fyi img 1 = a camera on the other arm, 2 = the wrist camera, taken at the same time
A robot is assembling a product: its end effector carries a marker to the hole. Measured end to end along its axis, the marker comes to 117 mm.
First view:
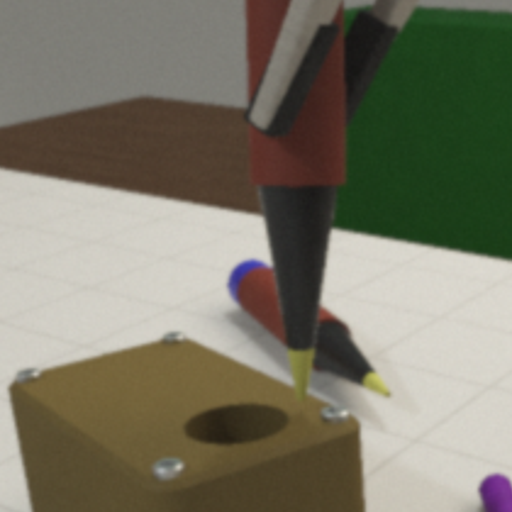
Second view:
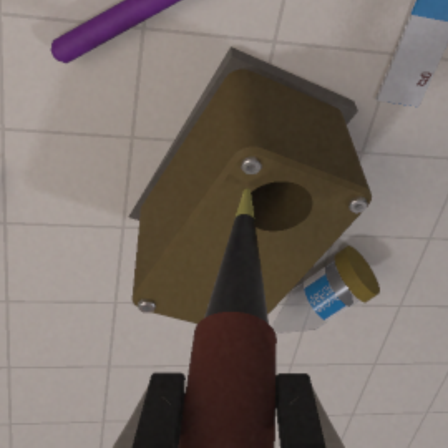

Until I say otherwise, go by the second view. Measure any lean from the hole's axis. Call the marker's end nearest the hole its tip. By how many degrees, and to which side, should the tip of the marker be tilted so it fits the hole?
8.3° to the left
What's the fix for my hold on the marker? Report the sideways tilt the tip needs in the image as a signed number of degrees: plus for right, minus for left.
-8.3°
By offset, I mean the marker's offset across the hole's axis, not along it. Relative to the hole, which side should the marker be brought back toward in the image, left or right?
Right
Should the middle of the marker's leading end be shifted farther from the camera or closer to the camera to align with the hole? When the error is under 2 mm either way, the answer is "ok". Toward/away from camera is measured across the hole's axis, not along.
Farther
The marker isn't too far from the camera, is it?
No, it isn't.
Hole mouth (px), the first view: (236, 423)
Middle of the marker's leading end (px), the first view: (301, 400)
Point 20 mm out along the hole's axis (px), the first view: (226, 331)
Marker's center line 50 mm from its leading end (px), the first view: (297, 156)
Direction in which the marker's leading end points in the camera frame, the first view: [0.00, 0.96, 0.27]
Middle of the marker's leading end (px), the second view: (247, 190)
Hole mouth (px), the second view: (277, 207)
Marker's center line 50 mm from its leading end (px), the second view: (233, 359)
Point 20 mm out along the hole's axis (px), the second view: (286, 261)
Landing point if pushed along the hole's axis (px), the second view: (246, 184)
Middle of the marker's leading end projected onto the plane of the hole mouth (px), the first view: (302, 411)
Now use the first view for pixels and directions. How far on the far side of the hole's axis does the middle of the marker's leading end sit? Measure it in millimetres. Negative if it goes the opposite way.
3.1
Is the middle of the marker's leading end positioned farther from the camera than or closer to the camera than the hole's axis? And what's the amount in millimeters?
Farther, 3.1 mm
